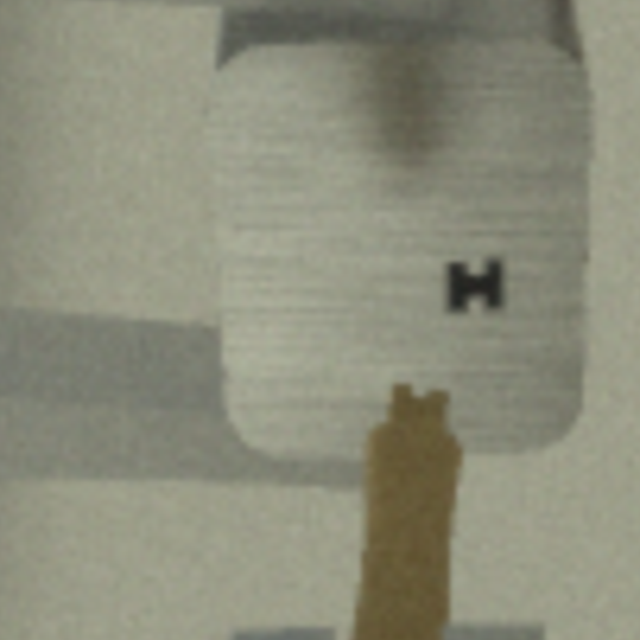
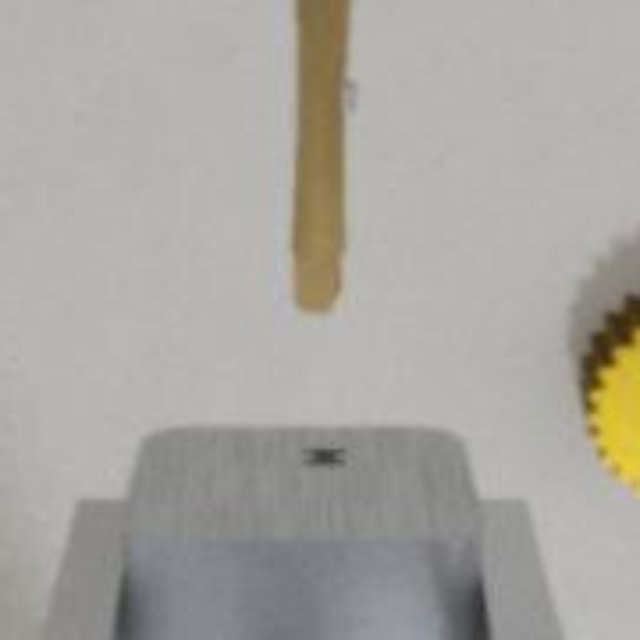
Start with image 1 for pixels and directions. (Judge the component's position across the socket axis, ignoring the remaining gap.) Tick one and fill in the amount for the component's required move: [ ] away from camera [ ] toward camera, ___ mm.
Away from camera, 1 mm
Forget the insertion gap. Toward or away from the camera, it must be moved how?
Away from the camera
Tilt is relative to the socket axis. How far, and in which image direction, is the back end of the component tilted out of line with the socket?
3° to the left
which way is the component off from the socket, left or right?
left
